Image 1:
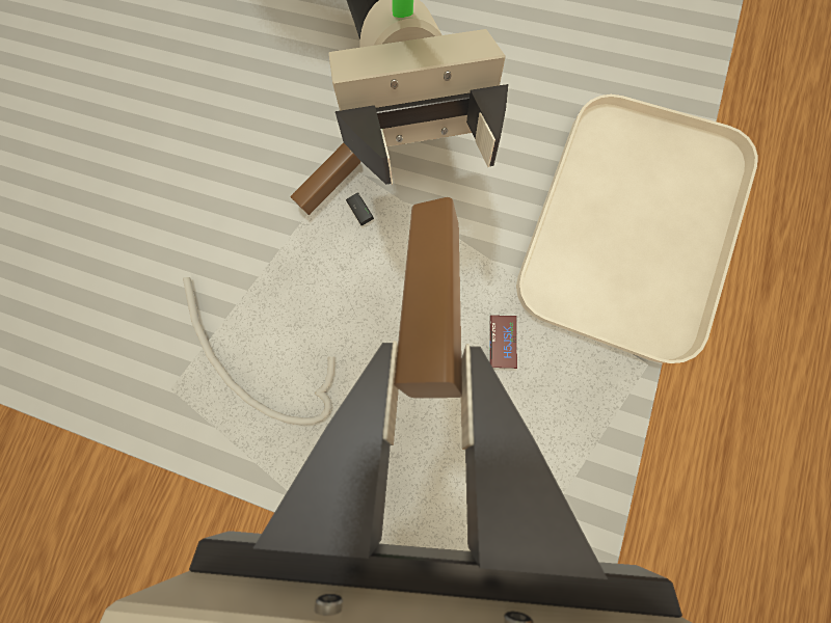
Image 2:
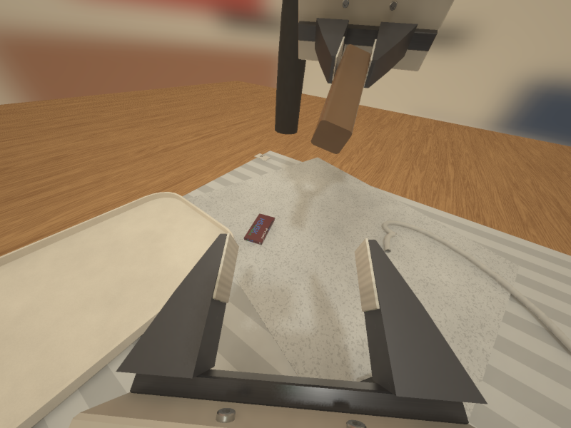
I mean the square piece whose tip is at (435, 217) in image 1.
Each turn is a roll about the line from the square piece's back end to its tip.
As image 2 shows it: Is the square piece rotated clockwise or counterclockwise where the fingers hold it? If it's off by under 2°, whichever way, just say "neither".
clockwise
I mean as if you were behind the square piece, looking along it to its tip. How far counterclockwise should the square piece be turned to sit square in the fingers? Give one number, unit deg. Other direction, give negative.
-16.0
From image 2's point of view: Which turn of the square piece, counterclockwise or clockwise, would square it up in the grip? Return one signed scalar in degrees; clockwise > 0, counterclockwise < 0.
-16.0
